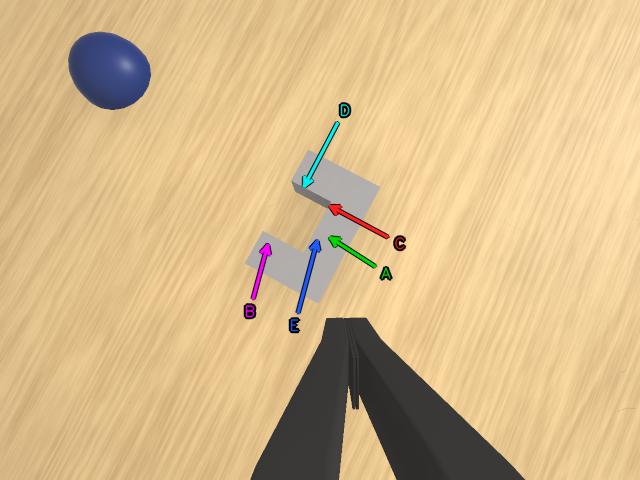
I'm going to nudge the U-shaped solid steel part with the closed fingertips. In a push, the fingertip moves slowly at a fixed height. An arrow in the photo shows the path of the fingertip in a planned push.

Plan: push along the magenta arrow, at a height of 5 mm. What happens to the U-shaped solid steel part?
It slides, and turns clockwise by about 20° (seen from above).
